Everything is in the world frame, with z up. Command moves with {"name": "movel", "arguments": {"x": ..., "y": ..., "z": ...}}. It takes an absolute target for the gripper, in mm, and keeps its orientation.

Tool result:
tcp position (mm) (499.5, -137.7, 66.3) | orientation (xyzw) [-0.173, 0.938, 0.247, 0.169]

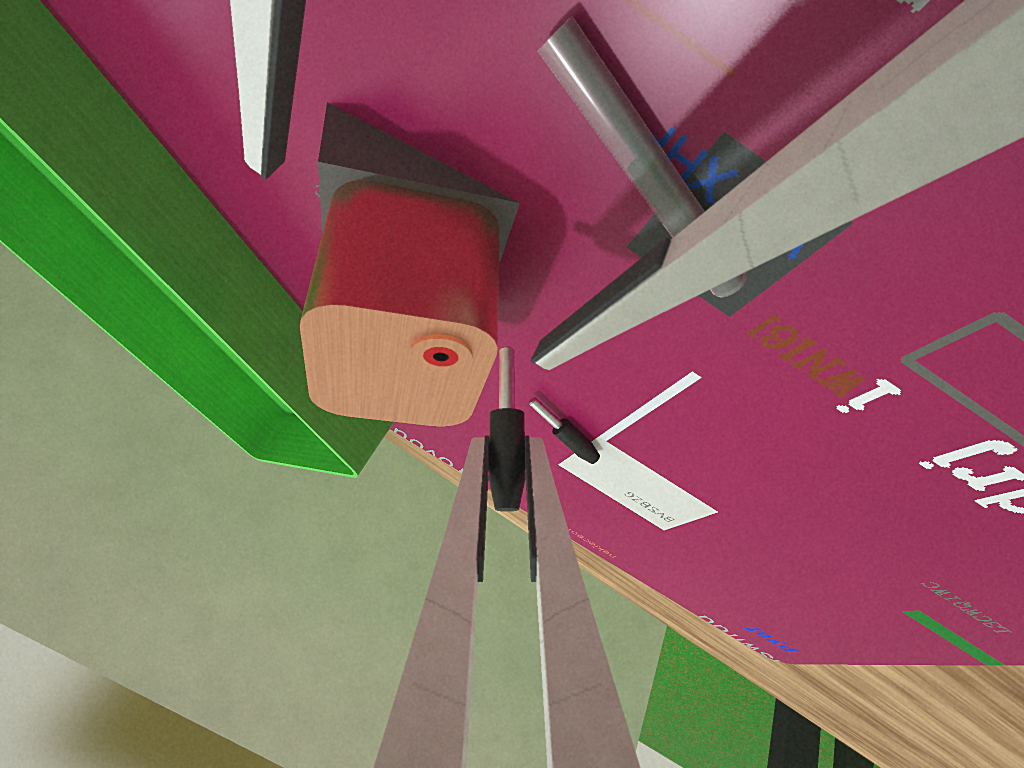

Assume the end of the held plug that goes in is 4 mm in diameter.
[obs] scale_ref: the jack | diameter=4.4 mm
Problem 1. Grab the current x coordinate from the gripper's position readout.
499.5 mm
